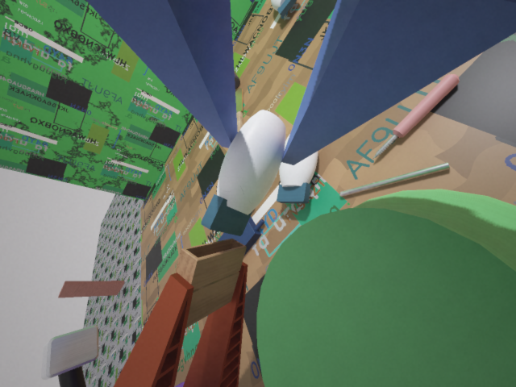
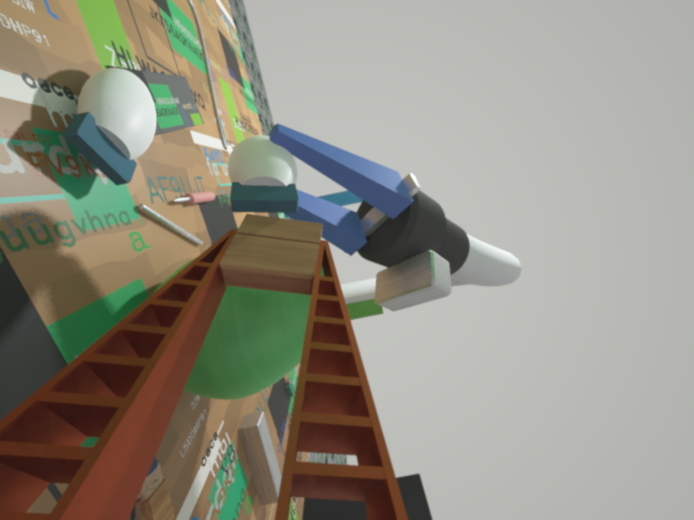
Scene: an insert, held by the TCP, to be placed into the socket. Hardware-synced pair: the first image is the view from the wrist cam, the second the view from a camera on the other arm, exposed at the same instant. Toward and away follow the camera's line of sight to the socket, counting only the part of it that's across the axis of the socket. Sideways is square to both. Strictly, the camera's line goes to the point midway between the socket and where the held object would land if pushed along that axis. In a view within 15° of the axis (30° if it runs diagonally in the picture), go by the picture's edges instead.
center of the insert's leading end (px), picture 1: (222, 230)
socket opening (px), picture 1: (217, 247)
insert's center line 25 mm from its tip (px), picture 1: (240, 191)
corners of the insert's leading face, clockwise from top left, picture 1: (201, 224), (232, 232), (240, 236), (209, 229)
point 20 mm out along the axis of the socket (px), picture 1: (227, 210)
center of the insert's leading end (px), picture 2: (265, 206)
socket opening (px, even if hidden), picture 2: (285, 228)
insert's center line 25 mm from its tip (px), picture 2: (264, 181)
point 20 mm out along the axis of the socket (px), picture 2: (292, 206)
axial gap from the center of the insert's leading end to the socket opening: 4.5 mm
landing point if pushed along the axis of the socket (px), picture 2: (263, 211)
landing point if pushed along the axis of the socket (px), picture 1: (220, 238)
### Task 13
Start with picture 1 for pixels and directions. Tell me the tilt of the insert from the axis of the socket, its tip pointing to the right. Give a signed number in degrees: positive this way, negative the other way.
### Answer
-9.5
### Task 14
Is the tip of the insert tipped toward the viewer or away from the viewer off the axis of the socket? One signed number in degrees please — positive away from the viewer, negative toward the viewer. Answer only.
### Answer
-11.6
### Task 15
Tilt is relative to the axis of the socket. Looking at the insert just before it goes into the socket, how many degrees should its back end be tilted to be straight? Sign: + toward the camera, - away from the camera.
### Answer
+11.6°
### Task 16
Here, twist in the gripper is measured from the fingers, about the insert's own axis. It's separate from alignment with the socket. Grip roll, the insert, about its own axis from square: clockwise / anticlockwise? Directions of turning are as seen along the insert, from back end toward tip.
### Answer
clockwise
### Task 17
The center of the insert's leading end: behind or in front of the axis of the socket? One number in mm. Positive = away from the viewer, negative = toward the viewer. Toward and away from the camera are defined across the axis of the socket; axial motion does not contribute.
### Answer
12.8
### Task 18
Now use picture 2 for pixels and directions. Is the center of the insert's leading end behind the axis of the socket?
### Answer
no
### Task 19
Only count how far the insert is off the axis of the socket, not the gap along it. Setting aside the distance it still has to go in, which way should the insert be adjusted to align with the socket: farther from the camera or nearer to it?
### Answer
Farther
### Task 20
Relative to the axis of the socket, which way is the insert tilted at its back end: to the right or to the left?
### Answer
left
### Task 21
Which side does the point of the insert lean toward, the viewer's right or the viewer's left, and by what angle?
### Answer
The viewer's right, 14.2°
